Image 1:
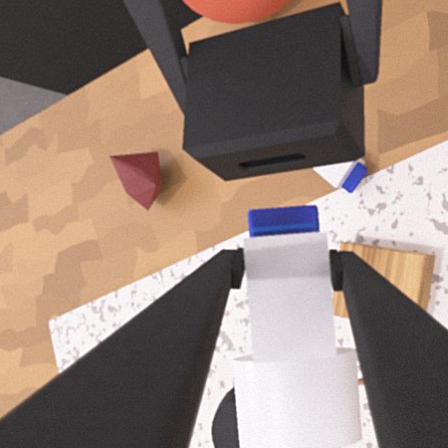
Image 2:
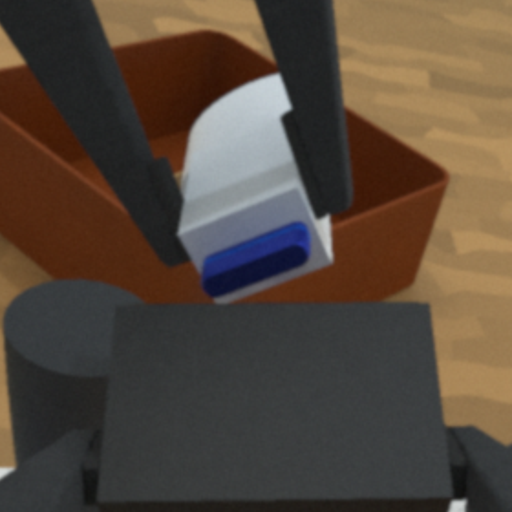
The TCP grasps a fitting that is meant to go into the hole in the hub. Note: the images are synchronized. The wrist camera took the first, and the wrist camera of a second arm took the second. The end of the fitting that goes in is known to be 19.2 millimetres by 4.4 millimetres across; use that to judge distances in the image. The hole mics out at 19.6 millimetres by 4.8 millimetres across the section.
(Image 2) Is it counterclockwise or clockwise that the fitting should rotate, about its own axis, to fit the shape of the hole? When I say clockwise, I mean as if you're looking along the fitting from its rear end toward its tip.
counterclockwise

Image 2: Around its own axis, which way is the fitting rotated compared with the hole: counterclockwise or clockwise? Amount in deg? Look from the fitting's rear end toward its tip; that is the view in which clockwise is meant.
clockwise, 23.5°
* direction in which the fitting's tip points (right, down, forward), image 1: [-0.08, -1.00, -0.05]
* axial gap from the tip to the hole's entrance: 14.2 mm
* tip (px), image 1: [282, 207]

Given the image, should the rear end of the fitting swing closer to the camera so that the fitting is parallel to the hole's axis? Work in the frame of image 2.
yes

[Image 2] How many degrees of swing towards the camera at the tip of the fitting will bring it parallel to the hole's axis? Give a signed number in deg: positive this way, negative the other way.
-16.5
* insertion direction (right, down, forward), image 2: [0.02, 0.85, -0.53]

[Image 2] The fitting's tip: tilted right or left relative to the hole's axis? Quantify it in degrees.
left, 1.2°
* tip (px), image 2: [254, 271]
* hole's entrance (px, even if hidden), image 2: [281, 344]
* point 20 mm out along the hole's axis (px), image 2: [279, 251]

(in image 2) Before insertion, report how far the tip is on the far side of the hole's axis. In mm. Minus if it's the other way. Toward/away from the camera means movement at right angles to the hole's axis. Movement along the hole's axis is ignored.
-1.3

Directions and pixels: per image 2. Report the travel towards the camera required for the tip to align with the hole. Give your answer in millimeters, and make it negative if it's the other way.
-1.3
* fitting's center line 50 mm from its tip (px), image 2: [261, 144]
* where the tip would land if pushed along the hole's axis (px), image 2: [254, 339]

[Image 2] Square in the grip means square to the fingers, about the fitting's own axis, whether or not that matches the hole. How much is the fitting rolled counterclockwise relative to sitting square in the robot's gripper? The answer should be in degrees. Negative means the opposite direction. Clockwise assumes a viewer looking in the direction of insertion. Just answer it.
-0.8
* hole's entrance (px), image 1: [271, 162]
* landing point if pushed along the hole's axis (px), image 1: [283, 158]

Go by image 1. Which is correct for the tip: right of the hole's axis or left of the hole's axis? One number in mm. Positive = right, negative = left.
3.2
